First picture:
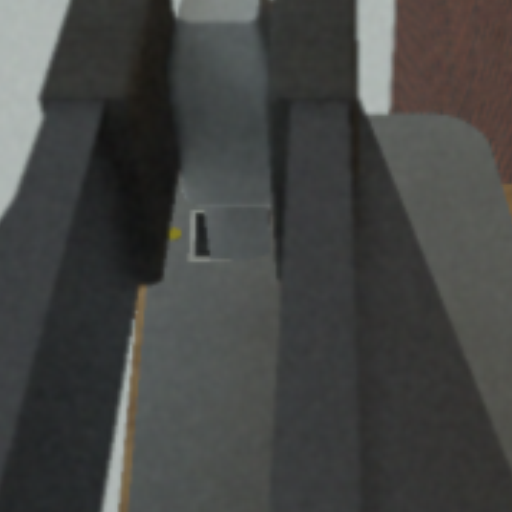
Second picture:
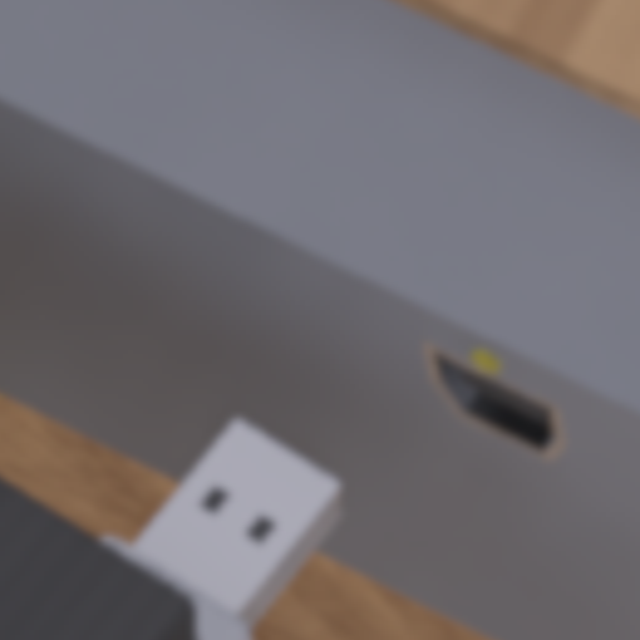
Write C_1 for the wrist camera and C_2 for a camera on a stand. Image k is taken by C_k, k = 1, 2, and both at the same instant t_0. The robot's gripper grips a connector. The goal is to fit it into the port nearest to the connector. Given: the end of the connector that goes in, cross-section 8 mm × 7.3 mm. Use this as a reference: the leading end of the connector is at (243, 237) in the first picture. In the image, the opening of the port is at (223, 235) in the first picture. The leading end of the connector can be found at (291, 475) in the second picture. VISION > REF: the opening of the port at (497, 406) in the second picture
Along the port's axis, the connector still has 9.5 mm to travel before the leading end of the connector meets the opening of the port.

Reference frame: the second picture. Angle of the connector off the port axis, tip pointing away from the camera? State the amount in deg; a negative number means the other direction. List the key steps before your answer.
If it were straight, the connector would be seen about 72° from end-on
It's seen about 68° from end-on
Its back end leans 72 - 68 = 4° closer to the camera, so its tip points farther from the camera
Answer: 4

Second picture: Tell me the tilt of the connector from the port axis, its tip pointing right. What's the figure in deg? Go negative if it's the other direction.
5

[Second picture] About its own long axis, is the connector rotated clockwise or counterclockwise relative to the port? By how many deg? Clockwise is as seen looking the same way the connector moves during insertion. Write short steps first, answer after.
Across its tip, its midline runs from (239, 442) to (343, 508)
Matched to the port, that would run from (239, 445) to (343, 505)
So it's rolled about 5° clockwise
Answer: clockwise, 5 degrees

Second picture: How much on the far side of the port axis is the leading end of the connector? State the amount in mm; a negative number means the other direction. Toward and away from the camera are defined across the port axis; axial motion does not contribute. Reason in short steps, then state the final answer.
The second picture: tip at (291, 475), port at (497, 406)
The first picture: tip at (243, 237), port at (223, 235)
Let g be the gap along the axis, d the offset away from the second picture's camera, and s the offset to the right in the second picture
s ≈ -8.6 mm
In the second picture it looks 10.7 mm out along the axis: 0.94 g + 0.34 d = 10.7
In the first picture it looks 2.4 mm across the axis (right is positive): 0.95 d + 0.31 s = 2.4
Solving: g = 9.5 mm, d = 5.3 mm
Answer: 5.3
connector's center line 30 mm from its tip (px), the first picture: (226, 51)
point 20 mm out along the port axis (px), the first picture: (226, 121)
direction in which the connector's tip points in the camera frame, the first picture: [0.00, 0.76, 0.65]
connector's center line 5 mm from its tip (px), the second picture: (245, 532)
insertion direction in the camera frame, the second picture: [0.48, -0.82, 0.32]
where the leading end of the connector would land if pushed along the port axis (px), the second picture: (368, 356)
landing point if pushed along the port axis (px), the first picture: (241, 289)
